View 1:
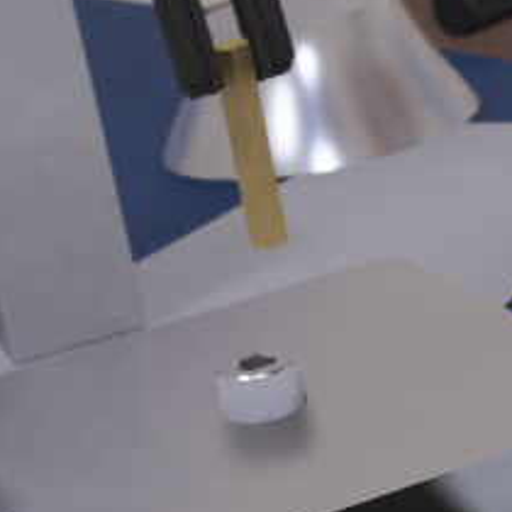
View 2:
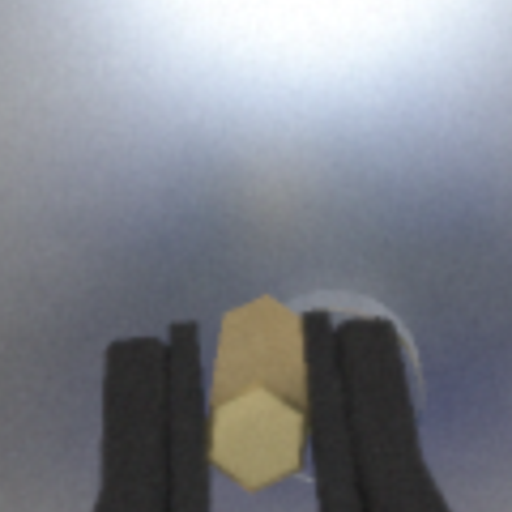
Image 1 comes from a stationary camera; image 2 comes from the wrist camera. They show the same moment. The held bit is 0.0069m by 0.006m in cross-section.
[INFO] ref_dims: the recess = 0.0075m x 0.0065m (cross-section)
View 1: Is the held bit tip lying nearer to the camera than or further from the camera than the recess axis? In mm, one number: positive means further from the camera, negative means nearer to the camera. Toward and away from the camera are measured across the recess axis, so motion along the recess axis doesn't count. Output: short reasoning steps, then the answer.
Tip at [270, 242], recess at [255, 361]
Gap along the axis ≈ 22.3 mm
Pushed straight in, it lands at [295, 369]
Its miss has a component of 16.4 px nearer to the camera
Scale that way ≈ 2.02 px/mm
Offset = 16.4 / 2.02 = 8.1 mm
Answer: -8.1
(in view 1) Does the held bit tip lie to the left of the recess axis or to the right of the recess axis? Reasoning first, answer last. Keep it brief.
Tip at [270, 242], recess at [255, 361]
Gap along the axis ≈ 22.3 mm
Pushed straight in, it lands at [295, 369]
Its miss has a component of 37.6 px to the right
Scale that way ≈ 5.93 px/mm
Offset = 37.6 / 5.93 = 6.3 mm
Answer: right
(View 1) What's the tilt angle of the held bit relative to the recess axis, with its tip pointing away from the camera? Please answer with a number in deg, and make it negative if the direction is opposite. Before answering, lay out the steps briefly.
Tip at [270, 242]
30 mm back along its center line: [232, 61]
If it were straight, that would be at [233, 60]
The difference has a component of 0.5 px nearer to the camera
At about 1.3 px/mm, that's 0.5 / 1.3 = 0.4 mm
Its tail end leans asin(0.4 / 30) = 1° that way, so its tip points further from the camera
Answer: 1
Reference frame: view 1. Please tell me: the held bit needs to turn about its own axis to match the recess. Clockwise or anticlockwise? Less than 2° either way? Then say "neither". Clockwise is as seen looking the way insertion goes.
clockwise
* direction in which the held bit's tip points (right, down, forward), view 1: [0.17, 0.89, 0.43]
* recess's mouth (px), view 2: [334, 396]
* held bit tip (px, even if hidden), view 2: [263, 341]
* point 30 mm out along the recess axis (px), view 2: [340, 487]
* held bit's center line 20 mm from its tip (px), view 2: [259, 395]
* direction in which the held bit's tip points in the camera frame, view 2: [0.00, -0.01, 1.00]
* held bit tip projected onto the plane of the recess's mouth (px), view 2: [267, 289]
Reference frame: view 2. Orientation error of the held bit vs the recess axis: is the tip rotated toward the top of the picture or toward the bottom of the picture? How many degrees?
1° down
